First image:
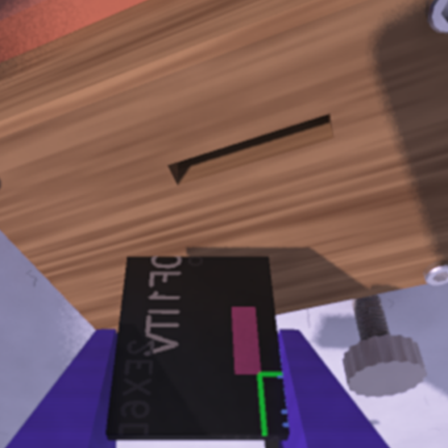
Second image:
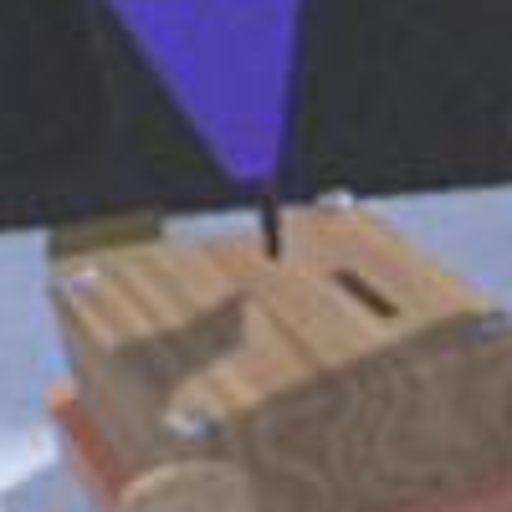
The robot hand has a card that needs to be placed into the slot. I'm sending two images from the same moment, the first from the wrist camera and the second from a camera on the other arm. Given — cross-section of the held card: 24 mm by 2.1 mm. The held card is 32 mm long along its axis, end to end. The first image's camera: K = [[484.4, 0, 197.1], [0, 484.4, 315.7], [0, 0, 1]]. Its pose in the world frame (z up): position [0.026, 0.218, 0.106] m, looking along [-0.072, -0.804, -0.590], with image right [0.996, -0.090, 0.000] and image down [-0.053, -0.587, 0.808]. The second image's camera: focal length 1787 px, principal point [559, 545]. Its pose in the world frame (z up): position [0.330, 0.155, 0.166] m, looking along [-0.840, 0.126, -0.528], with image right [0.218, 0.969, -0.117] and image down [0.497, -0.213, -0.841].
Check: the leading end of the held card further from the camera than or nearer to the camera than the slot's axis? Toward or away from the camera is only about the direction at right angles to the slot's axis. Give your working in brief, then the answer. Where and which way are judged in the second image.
The second image: leading end at [274, 235], slot at [364, 293]
The first image: leading end at [197, 259], slot at [248, 152]
Let g be the gap along the axis, d the offset away from the second image's camera, and s the offset to the right in the second image
s ≈ -13.6 mm
In the second image it looks 12.8 mm out along the axis: 0.92 g + 0.39 d + 0.01 s = 12.8
In the first image it looks -10.3 mm across the axis (right is positive): -0.99 d + 0.11 s = -10.3
Solving: g = 10.3 mm, d = 8.9 mm
Answer: further

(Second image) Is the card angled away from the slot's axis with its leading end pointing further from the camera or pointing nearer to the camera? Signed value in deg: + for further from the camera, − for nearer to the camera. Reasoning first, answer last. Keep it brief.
If it were straight, the card would be seen about 69° from end-on
It's seen about 69° from end-on
Its back end leans 69 - 69 = 0°
Answer: 0

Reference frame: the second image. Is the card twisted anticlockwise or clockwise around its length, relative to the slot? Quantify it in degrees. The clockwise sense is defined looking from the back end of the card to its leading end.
clockwise, 20°
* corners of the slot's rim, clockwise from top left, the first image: [167, 165], [329, 113], [334, 138], [177, 185]
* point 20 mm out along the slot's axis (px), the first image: [257, 241]
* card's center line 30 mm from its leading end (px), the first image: [197, 424]
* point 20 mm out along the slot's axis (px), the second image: [344, 187]
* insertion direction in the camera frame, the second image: [0.12, 0.84, 0.53]
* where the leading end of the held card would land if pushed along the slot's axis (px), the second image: [286, 288]
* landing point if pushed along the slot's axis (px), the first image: [197, 218]
